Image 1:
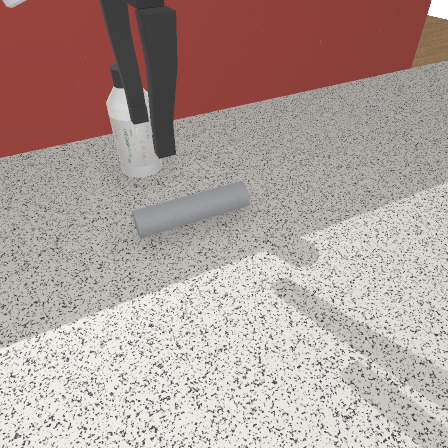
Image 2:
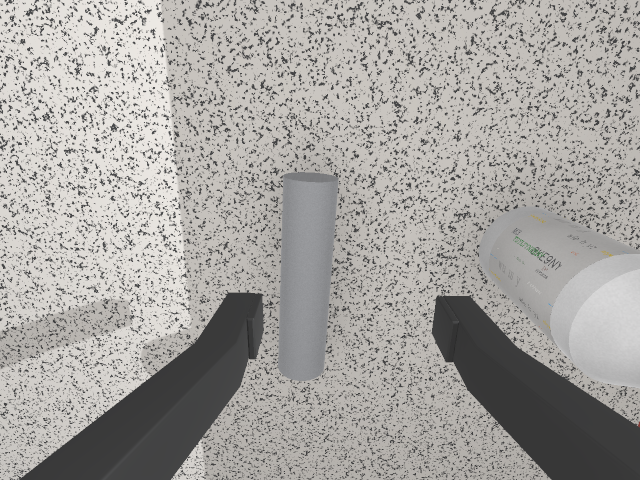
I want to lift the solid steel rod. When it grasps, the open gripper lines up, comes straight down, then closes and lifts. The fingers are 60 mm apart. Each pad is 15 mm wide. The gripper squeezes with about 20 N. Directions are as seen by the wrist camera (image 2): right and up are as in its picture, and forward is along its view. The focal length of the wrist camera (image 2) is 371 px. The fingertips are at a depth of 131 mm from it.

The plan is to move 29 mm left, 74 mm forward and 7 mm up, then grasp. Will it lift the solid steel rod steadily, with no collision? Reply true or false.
false

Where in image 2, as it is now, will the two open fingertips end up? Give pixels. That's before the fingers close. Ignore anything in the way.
(230, 273) and (339, 274)

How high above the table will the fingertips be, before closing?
23 mm

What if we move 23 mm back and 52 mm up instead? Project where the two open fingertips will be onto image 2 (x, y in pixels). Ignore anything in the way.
(251, 147) and (457, 150)

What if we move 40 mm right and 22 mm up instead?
(377, 250) and (547, 253)

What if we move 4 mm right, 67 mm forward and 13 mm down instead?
(289, 312) and (402, 314)

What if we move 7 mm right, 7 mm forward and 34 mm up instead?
(286, 217) and (447, 220)

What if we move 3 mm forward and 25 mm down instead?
(264, 378) and (430, 381)

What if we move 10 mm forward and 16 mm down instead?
(267, 349) and (425, 351)

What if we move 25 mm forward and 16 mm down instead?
(273, 337) and (416, 339)

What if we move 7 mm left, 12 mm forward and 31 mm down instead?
(250, 385) and (406, 388)
